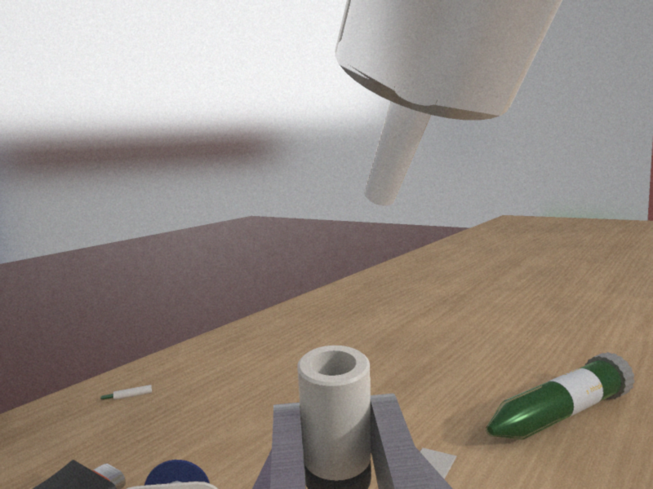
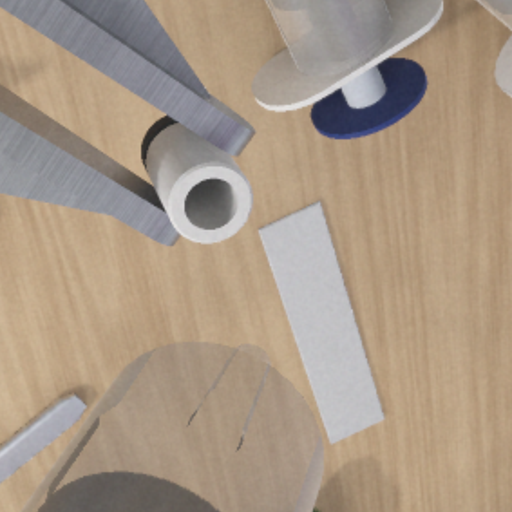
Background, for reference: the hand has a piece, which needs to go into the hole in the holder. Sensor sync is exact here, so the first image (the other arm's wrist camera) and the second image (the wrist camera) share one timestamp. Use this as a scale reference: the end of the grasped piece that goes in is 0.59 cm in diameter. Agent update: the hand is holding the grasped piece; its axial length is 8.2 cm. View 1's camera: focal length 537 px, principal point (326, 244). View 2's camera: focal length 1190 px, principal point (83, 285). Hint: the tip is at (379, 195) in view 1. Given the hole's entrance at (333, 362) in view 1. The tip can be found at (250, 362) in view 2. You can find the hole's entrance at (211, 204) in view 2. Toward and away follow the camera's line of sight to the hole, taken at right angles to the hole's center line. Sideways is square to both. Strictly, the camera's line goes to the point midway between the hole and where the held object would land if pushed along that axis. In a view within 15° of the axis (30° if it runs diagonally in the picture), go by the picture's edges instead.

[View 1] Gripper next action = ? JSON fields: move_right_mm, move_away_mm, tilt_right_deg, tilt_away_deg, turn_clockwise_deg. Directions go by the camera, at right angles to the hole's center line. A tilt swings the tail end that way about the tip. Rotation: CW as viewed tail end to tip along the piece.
{"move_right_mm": -7.6, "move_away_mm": -6.2, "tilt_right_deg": -16, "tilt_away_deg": 21, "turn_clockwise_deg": 0}
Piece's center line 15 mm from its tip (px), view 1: (411, 106)
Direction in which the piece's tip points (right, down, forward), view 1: [-0.22, 0.73, 0.65]
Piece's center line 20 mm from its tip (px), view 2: (207, 447)
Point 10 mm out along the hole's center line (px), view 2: (228, 233)
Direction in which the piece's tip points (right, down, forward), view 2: [0.33, -0.37, 0.87]
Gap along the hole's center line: 25 mm
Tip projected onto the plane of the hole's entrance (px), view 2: (204, 273)
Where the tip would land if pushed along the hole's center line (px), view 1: (380, 341)
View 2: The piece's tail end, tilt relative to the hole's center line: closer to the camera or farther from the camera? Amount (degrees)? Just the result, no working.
15° closer
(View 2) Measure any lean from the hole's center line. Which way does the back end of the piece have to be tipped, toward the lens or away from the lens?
Away from the lens
